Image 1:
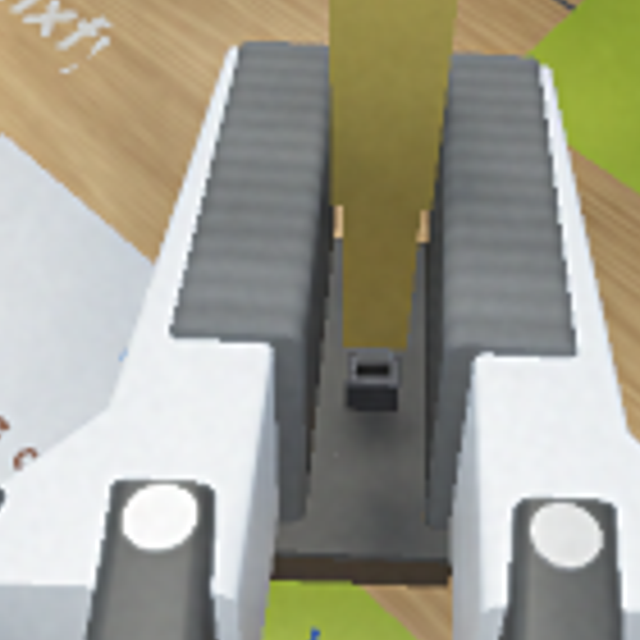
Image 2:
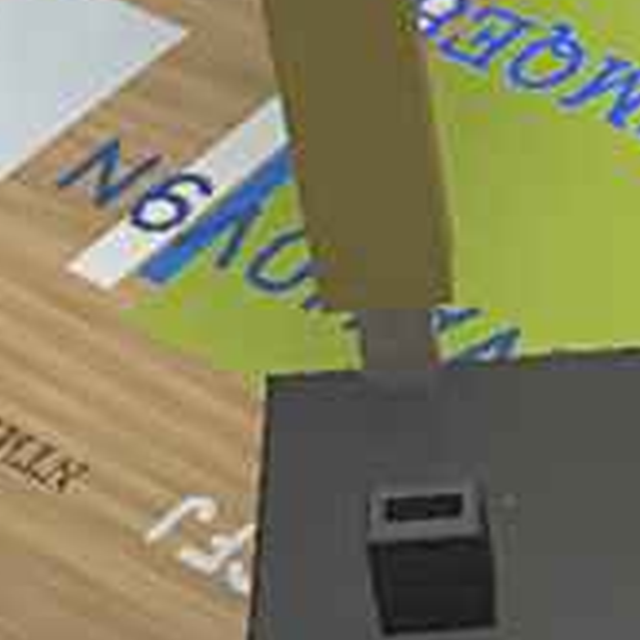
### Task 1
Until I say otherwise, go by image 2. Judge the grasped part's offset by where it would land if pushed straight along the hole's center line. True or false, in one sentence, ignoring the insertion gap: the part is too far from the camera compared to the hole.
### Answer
True, it is too far from the camera.
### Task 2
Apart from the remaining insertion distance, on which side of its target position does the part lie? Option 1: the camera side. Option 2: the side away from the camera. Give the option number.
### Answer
2
